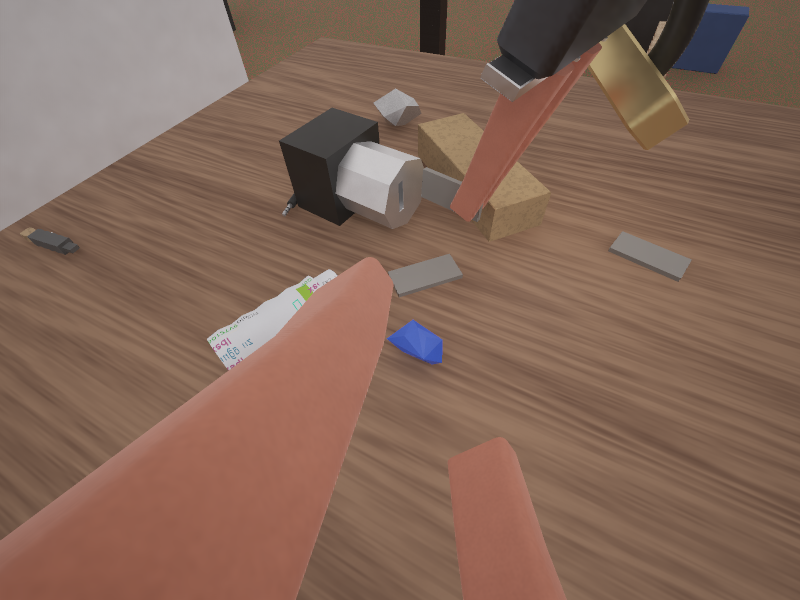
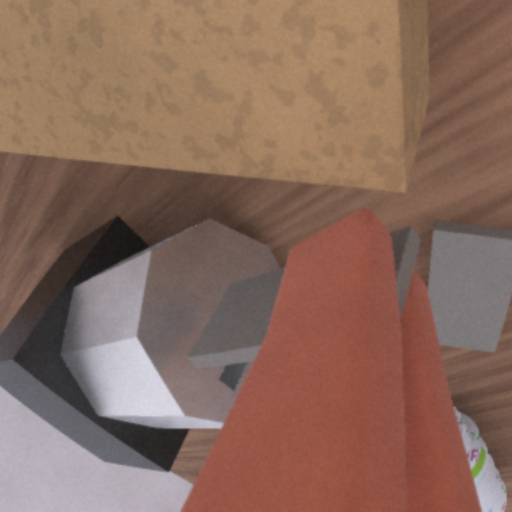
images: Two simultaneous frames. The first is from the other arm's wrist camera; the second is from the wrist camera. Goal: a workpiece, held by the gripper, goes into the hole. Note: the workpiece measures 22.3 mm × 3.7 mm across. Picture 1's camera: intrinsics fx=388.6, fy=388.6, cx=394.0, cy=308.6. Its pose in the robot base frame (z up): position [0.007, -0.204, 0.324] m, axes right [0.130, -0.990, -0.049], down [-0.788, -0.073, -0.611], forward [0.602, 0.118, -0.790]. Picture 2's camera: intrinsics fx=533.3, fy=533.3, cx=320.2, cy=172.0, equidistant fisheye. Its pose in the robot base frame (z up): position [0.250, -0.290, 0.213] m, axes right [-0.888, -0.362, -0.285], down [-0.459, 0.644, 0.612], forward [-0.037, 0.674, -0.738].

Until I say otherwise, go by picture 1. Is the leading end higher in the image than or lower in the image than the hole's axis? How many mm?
Higher, 14.8 mm
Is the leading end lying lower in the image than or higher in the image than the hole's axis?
Higher
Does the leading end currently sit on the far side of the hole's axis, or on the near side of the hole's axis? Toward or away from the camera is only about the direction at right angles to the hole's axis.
Far side
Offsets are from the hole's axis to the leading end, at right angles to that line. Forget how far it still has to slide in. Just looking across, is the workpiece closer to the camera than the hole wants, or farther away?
farther away
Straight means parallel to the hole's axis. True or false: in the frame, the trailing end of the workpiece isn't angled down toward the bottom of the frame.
False
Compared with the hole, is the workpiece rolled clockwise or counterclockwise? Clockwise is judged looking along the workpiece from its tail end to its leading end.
Clockwise
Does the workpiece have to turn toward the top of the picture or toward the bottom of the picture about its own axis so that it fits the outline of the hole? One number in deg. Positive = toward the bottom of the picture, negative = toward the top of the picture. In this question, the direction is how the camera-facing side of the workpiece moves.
4
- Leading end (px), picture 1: x=423, y=182
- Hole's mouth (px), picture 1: x=401, y=196
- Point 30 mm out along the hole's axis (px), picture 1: x=436, y=210
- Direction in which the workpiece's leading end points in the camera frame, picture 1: [-0.79, -0.48, 0.39]
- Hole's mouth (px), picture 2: x=245, y=345
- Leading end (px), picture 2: x=214, y=324
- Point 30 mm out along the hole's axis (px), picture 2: x=336, y=326
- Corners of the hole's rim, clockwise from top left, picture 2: x=255, y=303, x=267, y=315, x=234, y=390, x=219, y=379
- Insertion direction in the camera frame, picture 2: [-0.74, 0.35, 0.58]
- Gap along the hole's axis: 9.2 mm
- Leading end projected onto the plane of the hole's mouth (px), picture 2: x=191, y=330
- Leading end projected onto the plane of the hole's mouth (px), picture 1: x=412, y=178
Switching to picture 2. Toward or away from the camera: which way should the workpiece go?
Away from the camera
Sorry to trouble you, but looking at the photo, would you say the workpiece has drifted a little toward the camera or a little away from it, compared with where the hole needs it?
toward
